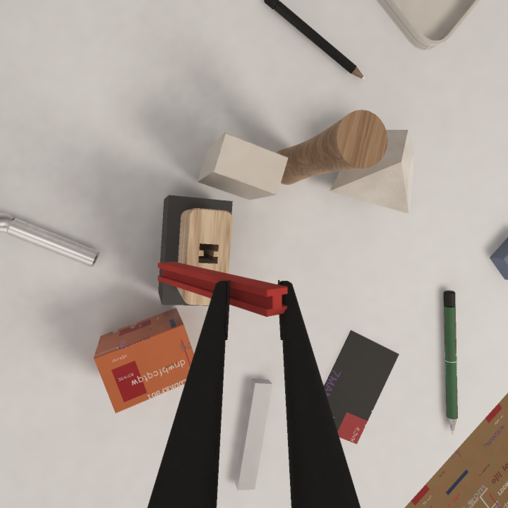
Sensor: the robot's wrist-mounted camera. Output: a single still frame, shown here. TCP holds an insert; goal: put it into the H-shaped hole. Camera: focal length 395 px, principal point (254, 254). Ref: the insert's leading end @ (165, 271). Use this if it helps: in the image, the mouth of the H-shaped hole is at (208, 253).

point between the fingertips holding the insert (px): (254, 283)
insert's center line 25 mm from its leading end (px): (189, 277)
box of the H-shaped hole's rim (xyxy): [198, 243, 218, 263]
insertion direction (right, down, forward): [-0.28, -0.08, 0.96]
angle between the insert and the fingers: 52°
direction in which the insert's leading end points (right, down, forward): [-0.60, -0.08, 0.79]
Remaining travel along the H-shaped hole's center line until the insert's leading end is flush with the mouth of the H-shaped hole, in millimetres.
Hard to tell from nearly end-on: probably 0 to 14 mm. A side view would help.
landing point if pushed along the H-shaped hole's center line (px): (165, 269)
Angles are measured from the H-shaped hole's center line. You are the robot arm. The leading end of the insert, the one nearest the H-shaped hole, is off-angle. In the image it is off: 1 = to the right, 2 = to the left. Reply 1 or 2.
2
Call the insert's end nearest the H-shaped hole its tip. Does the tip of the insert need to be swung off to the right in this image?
Yes.
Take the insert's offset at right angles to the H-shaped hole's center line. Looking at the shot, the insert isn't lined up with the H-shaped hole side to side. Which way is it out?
Left
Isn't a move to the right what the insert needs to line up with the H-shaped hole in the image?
Yes
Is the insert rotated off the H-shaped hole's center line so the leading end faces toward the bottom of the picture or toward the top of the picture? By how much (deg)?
1° up
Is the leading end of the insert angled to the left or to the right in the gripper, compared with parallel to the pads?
left
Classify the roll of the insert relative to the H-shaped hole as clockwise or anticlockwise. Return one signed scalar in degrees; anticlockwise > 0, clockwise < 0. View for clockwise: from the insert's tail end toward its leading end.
4
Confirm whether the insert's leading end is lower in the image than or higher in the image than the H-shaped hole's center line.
lower
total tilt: 21°
